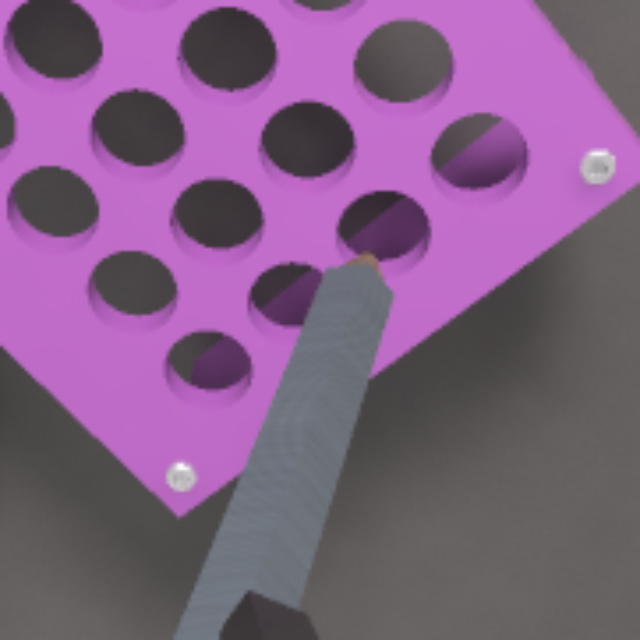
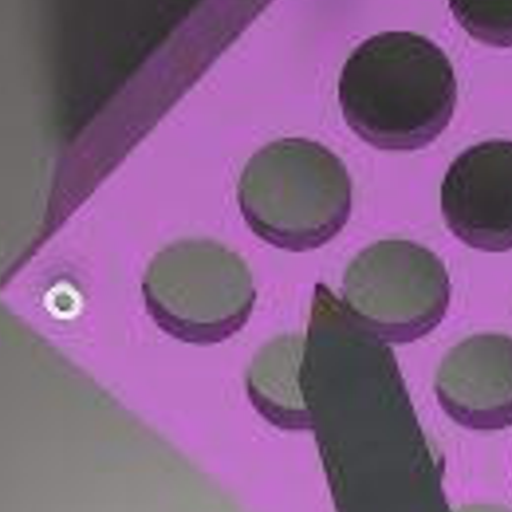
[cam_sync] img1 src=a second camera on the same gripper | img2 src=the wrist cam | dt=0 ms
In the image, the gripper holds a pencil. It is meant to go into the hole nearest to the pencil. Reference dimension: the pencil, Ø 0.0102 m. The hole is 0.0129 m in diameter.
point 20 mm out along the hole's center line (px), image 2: (297, 269)
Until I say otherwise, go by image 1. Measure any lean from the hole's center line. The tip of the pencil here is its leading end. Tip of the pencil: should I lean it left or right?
Left.
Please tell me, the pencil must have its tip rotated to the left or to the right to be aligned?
To the left.
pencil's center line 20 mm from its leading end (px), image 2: (350, 382)
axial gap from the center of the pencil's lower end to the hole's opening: 15.1 mm
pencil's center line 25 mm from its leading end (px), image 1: (343, 326)
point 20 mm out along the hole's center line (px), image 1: (385, 299)
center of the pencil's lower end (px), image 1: (370, 253)
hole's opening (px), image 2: (295, 195)
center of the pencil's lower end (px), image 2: (319, 286)
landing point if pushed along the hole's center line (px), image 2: (316, 230)
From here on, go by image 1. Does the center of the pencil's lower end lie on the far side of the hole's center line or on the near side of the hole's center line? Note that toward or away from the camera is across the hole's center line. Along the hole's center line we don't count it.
near side
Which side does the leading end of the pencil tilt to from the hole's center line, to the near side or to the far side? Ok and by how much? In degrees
far side, 5 degrees
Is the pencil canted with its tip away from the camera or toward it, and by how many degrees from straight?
Tip away from the camera, 5°
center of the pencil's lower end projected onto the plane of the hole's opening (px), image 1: (369, 206)
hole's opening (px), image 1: (383, 235)
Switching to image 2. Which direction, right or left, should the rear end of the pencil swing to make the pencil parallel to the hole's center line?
left
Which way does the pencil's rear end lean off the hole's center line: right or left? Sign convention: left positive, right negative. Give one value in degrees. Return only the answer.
-8
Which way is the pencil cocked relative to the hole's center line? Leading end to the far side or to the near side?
near side
